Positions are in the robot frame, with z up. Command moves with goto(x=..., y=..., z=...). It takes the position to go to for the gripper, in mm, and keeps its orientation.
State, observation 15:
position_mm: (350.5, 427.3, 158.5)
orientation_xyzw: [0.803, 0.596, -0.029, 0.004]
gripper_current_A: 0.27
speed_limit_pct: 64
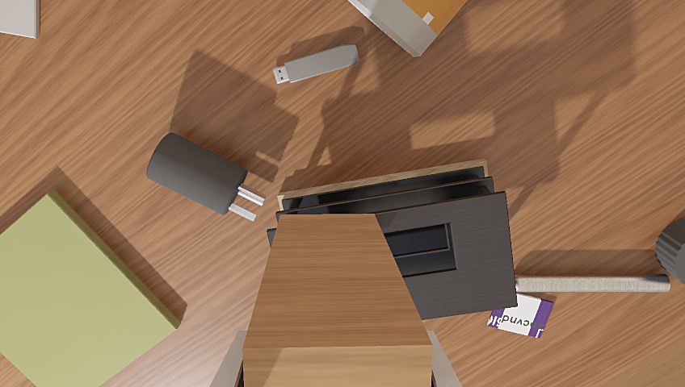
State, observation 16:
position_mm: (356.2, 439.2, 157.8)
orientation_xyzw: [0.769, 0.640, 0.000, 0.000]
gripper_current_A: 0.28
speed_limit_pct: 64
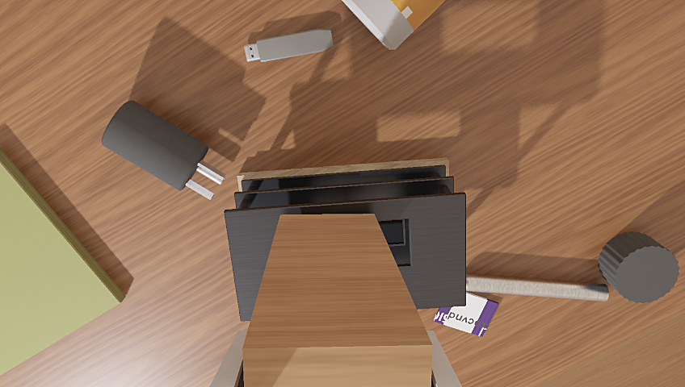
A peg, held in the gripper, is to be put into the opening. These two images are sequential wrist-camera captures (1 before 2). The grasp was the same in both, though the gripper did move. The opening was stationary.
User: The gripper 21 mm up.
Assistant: goto(x=356.2, y=439.2, z=178.8)
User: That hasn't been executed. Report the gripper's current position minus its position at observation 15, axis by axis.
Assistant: (5.7, 11.9, -0.7)
